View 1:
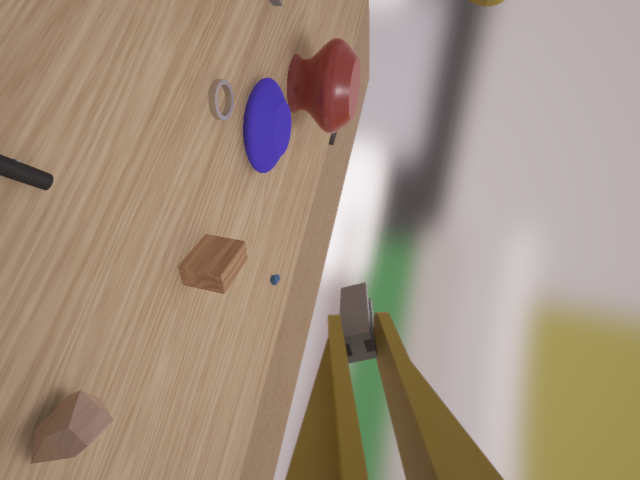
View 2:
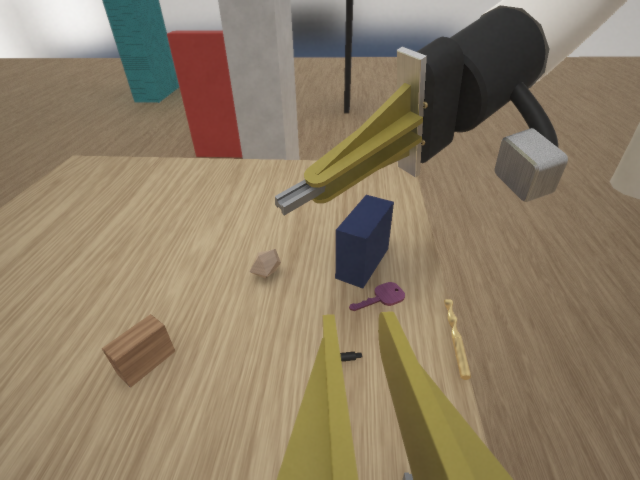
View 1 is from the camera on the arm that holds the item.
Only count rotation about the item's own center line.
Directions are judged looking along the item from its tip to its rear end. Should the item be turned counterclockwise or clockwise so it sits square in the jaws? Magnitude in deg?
counterclockwise, 15.4 deg
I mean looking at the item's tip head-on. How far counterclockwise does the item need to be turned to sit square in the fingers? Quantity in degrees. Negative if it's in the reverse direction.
15.4
